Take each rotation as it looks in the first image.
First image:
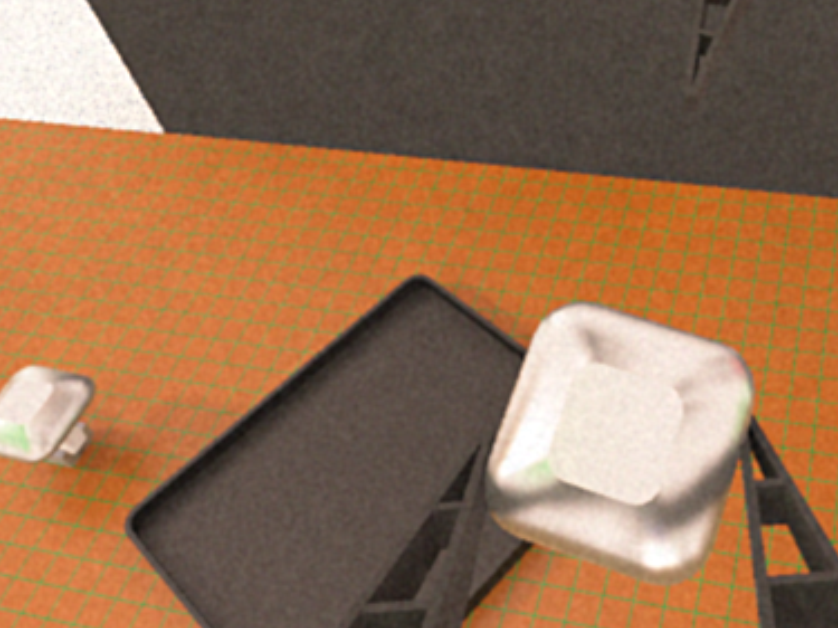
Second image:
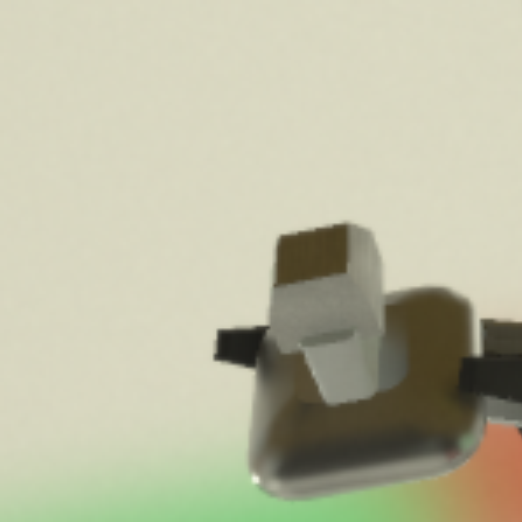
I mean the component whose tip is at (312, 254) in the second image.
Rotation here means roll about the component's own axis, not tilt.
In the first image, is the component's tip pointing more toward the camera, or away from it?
Away

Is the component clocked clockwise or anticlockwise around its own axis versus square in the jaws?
Clockwise
